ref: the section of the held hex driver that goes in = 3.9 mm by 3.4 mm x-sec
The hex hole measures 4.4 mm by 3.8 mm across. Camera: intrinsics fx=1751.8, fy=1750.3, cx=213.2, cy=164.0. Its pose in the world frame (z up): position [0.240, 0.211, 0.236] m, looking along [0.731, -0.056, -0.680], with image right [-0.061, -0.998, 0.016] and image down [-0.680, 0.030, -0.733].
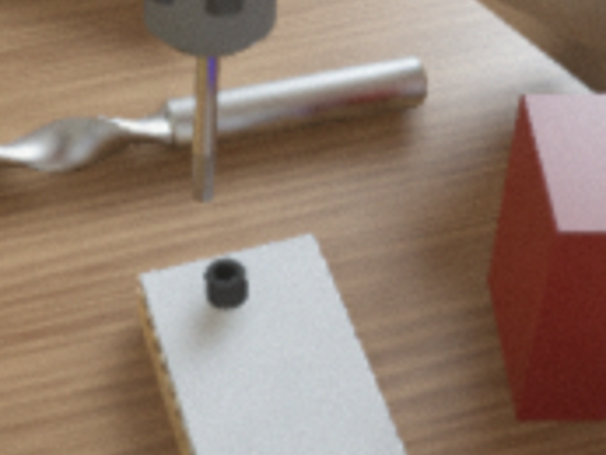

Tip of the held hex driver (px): (202, 197)
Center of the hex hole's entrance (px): (225, 272)
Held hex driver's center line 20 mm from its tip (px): (206, 98)
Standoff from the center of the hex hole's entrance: 17.4 mm
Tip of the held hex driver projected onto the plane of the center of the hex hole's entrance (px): (210, 268)
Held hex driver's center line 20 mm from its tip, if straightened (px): (193, 108)

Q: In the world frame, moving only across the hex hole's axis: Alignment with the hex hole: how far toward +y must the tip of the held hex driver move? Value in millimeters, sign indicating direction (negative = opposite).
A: -2.5

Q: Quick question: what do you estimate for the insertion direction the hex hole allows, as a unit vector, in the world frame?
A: [0.02, -0.09, -1.00]

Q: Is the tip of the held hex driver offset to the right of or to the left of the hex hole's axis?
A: Left

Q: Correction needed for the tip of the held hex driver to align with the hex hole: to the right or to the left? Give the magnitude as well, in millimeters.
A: 2.5 mm right

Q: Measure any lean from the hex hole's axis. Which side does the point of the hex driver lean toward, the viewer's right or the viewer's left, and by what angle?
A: The viewer's left, 6°

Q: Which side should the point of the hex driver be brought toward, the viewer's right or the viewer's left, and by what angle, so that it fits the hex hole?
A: The viewer's right, 6°

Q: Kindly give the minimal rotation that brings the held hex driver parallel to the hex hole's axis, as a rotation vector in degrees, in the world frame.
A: [-6, -7, 0]

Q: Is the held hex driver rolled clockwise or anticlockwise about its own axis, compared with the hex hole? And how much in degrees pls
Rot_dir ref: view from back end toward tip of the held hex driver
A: Unclear from this view: somewhere between 45° clockwise and 4° anticlockwise. I'd look again from closer, or from another side.

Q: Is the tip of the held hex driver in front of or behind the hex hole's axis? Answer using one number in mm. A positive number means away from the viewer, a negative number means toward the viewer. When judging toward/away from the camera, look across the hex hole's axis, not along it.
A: 1.2

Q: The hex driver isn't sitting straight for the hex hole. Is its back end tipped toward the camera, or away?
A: Away

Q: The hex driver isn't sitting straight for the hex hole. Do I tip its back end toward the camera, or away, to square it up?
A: Toward

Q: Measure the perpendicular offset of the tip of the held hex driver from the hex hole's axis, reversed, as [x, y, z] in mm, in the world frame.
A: [-1.2, -2.5, 0.2]
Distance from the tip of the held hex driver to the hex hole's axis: 2.8 mm
